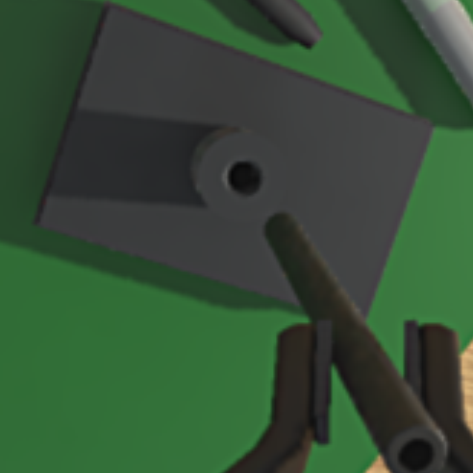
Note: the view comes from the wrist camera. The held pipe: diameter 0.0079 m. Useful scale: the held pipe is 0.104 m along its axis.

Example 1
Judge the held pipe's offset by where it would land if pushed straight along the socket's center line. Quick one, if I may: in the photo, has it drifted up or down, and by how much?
Down, 6.9 mm

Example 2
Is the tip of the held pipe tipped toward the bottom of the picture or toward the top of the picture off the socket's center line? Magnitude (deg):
7° up

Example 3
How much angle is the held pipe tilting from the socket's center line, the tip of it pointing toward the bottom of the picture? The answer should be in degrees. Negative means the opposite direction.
-7

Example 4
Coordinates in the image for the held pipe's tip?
(282,230)

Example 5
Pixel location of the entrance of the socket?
(243,177)

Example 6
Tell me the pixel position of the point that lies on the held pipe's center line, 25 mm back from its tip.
(302,264)

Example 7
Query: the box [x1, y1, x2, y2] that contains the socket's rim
[227, 161, 260, 193]

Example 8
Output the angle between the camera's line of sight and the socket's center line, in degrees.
9

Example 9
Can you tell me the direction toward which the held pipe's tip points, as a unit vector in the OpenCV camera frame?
[-0.25, -0.29, 0.93]

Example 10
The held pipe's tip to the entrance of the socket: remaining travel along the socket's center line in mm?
Unclear from nearly end-on: about 30 to 58 mm. A look from the side would settle it.

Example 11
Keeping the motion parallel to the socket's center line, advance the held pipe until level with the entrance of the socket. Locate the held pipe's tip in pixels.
(255,204)

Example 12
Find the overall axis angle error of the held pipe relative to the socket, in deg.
7
